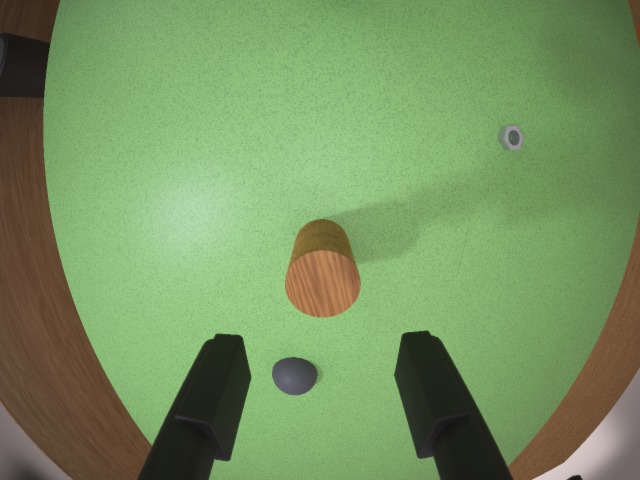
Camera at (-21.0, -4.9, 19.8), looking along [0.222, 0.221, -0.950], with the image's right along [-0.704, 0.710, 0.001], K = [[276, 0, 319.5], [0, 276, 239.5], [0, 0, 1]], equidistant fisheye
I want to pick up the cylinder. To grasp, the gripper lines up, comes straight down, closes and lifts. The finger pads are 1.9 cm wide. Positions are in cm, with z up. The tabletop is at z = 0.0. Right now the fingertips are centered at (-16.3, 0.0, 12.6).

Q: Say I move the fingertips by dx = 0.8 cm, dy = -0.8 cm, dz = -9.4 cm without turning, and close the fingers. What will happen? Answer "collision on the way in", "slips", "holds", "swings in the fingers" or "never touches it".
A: collision on the way in
